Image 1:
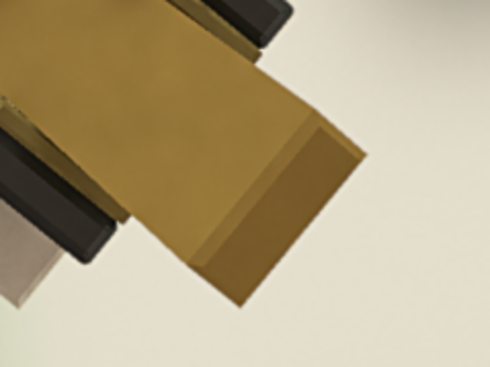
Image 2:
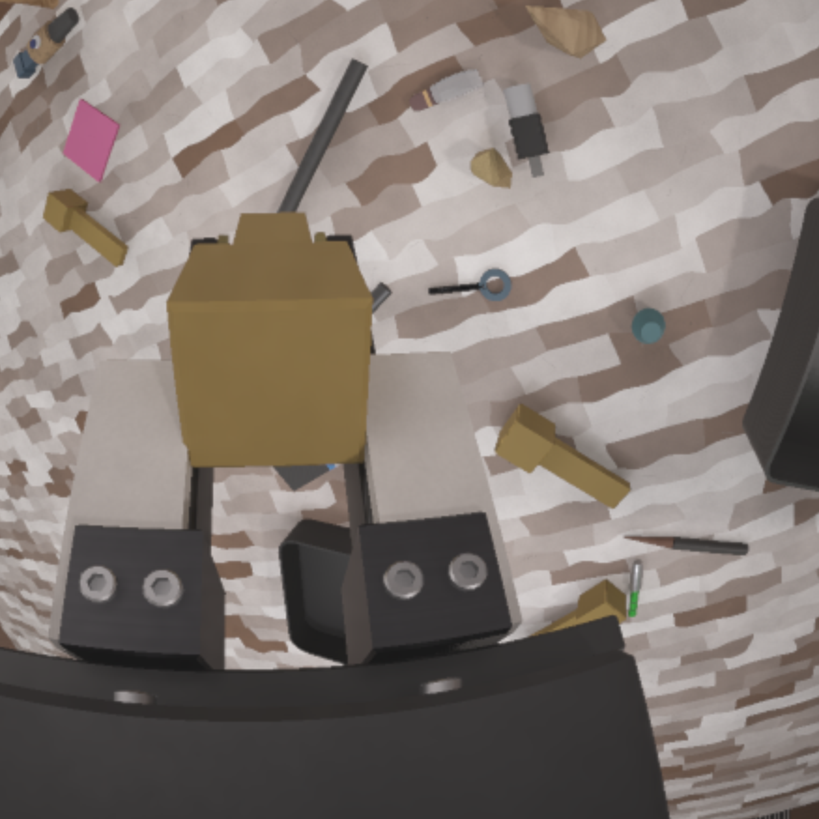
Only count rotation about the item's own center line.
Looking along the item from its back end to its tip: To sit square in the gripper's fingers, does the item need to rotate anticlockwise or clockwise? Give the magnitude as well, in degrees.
0.0 deg

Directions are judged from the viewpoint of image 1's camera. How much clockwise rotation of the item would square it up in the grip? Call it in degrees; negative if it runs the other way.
0.0

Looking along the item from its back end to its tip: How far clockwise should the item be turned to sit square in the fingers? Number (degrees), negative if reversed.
0.0
